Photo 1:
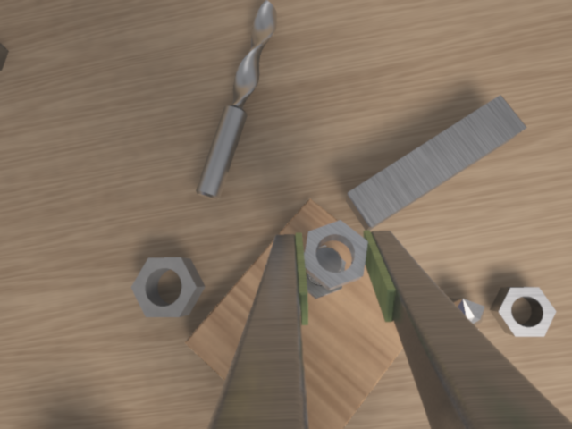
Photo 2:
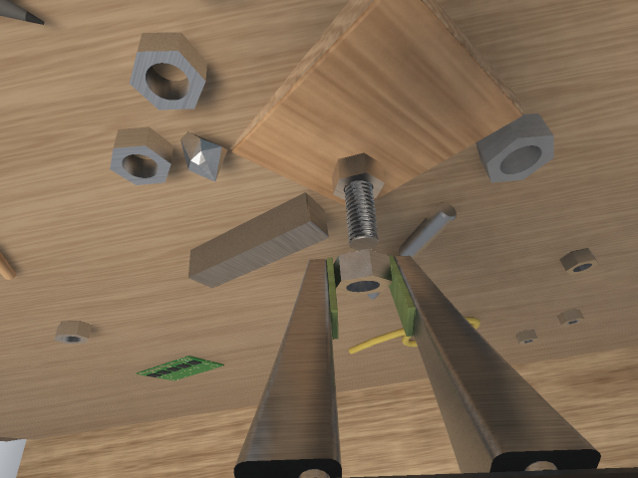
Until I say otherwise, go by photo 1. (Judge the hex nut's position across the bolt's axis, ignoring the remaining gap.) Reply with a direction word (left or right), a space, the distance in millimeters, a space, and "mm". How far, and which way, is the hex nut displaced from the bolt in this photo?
right 2 mm
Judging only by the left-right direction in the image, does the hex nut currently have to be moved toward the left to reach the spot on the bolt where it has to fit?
Yes
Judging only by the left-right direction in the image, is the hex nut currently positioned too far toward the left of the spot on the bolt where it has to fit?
No
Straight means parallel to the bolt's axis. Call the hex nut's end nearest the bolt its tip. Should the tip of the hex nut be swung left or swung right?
It should be swung left.
